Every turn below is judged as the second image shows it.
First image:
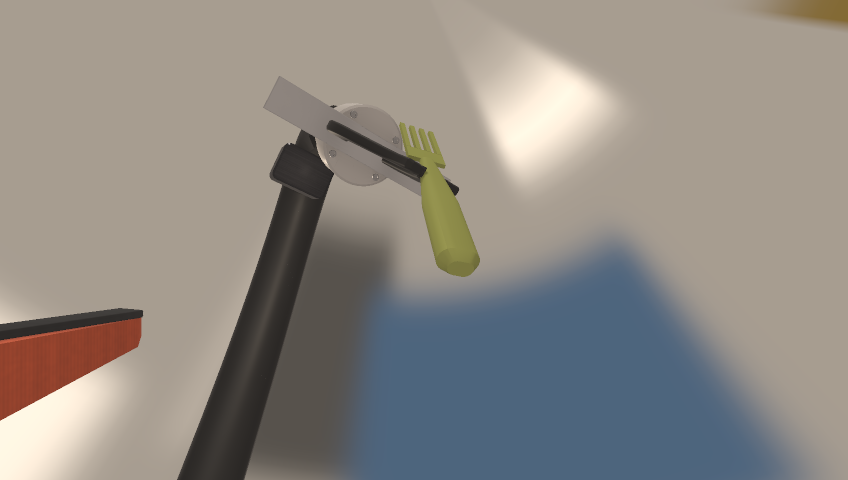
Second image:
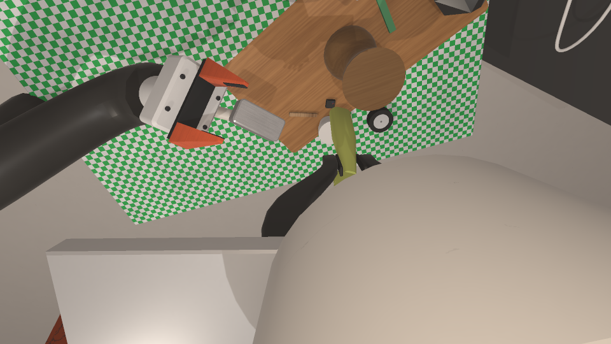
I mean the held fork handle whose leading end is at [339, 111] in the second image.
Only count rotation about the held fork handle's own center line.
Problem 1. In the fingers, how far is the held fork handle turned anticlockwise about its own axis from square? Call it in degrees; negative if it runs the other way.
-16

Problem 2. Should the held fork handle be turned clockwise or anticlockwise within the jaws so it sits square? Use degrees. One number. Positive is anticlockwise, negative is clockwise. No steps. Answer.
+16
